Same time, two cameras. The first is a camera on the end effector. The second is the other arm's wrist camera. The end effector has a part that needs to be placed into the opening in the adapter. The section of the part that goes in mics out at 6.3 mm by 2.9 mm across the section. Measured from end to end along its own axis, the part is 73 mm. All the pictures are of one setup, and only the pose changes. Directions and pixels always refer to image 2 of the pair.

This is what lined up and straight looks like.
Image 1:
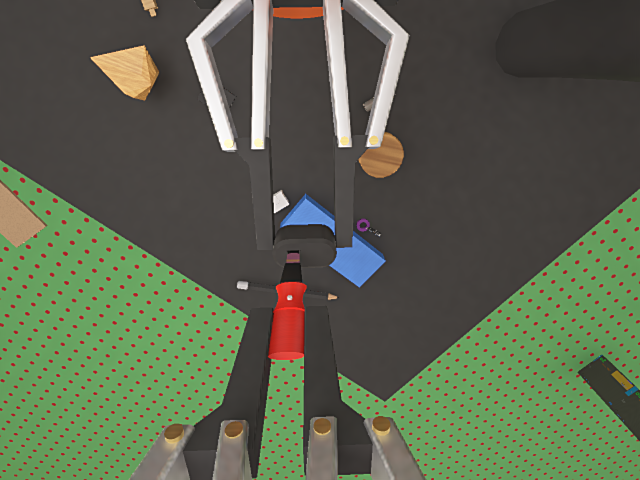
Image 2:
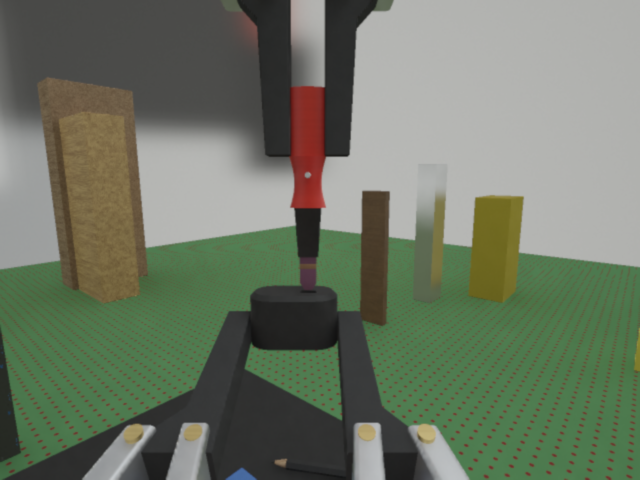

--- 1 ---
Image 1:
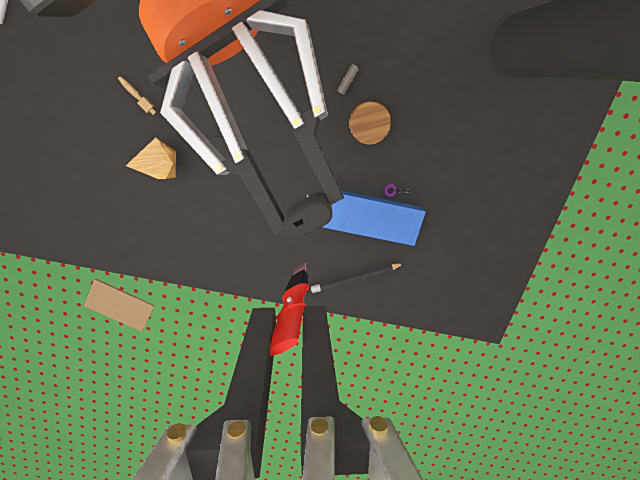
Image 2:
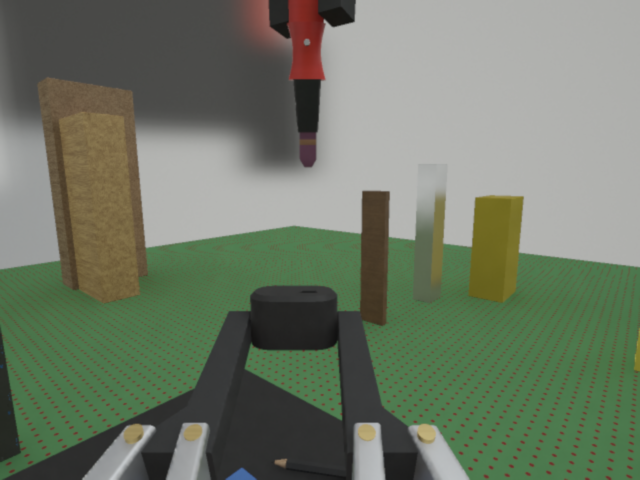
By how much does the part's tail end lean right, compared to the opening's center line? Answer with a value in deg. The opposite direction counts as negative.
0
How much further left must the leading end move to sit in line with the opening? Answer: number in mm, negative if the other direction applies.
+0.1
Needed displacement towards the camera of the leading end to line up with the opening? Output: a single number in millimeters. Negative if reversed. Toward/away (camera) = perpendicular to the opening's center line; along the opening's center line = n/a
+7.7
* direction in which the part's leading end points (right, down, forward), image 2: [0.00, 0.97, 0.25]
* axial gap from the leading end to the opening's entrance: 46.9 mm

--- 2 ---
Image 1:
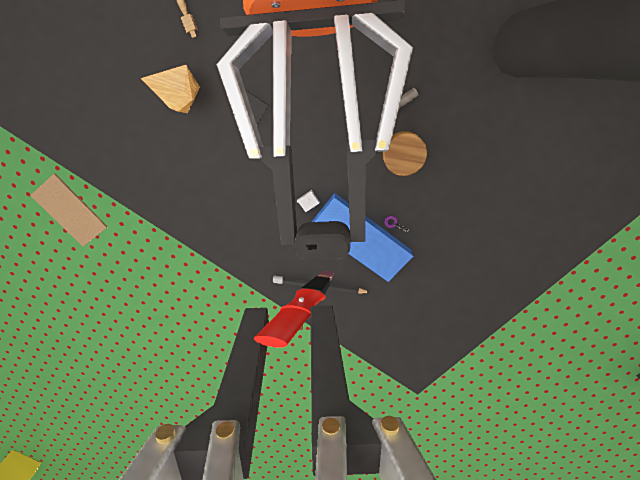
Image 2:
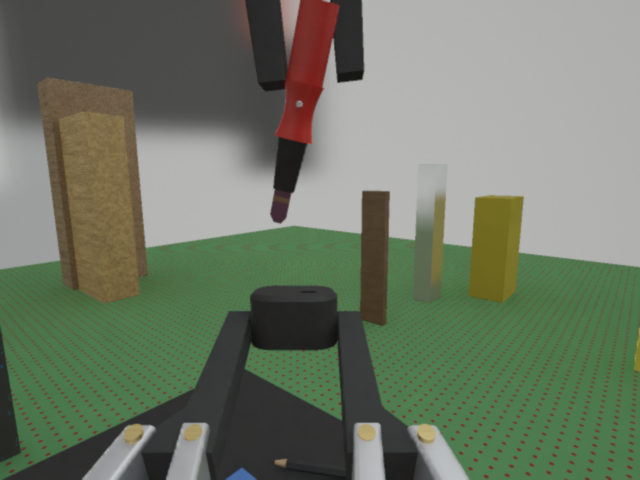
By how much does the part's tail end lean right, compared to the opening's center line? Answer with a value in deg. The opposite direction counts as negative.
+12
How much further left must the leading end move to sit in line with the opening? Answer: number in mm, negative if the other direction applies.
-11.4
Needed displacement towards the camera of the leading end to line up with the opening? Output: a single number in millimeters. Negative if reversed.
+2.6
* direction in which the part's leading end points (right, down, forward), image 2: [-0.22, 0.91, 0.35]
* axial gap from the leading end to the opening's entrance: 26.3 mm

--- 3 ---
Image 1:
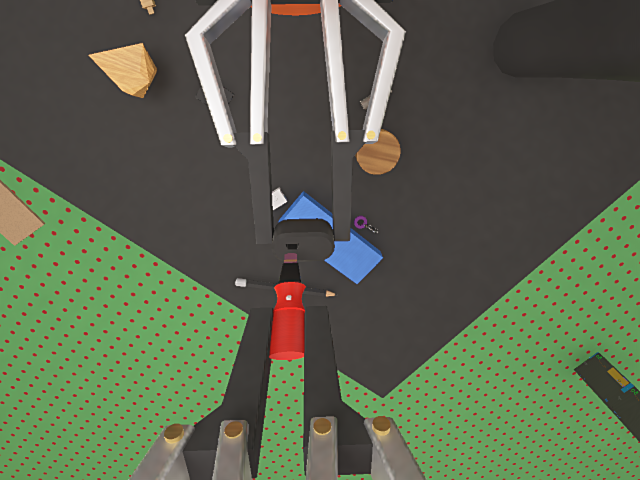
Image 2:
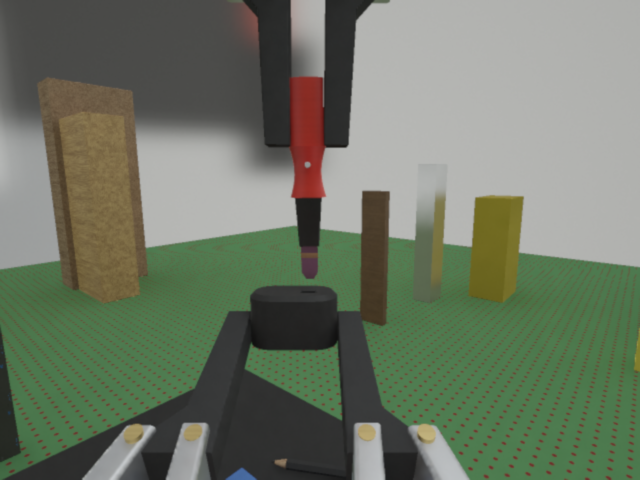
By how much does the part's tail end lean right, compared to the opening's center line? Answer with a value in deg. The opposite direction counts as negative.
-1
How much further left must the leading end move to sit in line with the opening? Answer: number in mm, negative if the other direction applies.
+0.7
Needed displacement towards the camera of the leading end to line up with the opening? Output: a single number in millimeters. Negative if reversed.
+1.9
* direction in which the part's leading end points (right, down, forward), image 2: [0.02, 0.99, 0.15]
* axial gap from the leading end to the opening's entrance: 4.5 mm

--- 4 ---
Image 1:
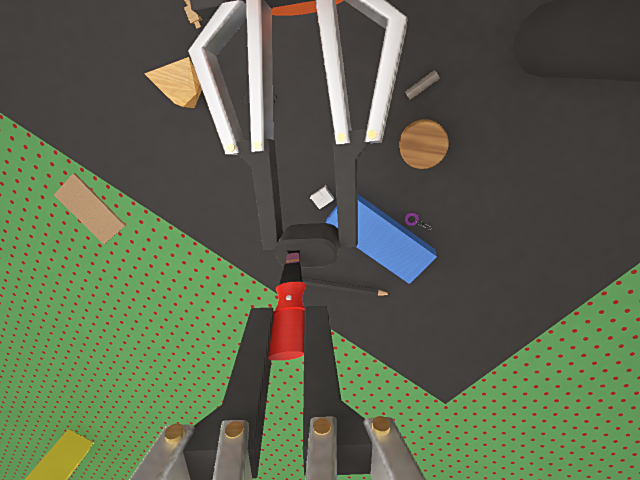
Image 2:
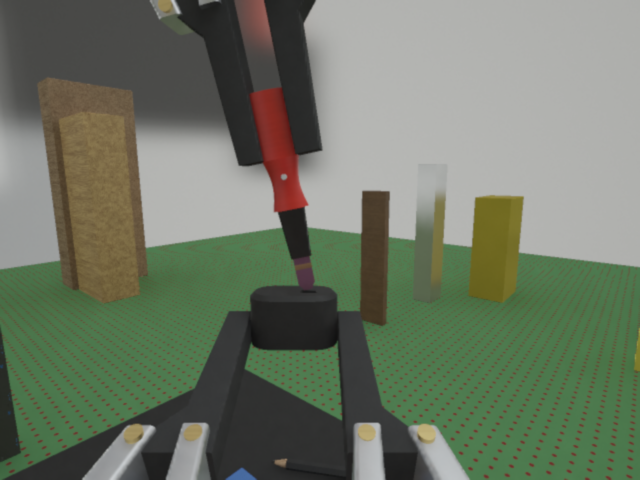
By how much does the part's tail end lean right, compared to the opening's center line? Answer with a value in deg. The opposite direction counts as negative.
-11
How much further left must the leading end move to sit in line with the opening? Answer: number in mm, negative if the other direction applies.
-0.1
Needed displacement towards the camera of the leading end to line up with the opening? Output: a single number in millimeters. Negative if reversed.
-0.2
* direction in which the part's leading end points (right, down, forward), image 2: [0.20, 0.97, 0.15]
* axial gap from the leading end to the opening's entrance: 0.9 mm
